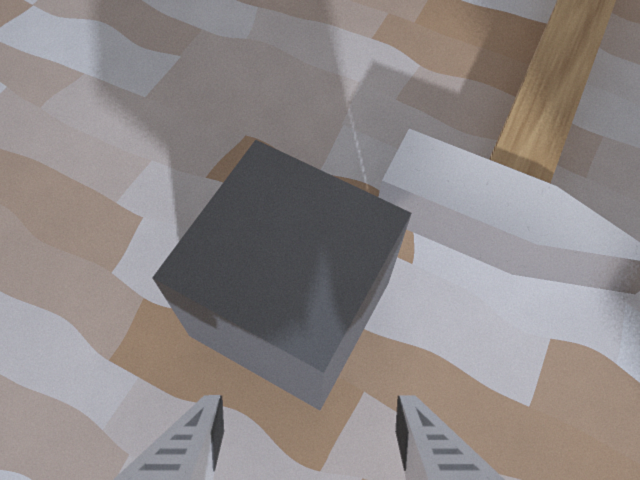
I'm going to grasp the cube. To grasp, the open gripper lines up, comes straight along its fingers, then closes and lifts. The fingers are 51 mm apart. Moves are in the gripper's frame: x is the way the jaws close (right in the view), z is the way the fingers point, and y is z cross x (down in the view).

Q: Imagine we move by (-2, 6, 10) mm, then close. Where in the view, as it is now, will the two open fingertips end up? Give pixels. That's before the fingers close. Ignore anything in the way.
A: (223, 409) and (385, 409)

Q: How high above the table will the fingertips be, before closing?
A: 53 mm

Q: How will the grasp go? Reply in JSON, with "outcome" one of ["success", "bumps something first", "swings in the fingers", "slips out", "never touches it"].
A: {"outcome": "never touches it"}
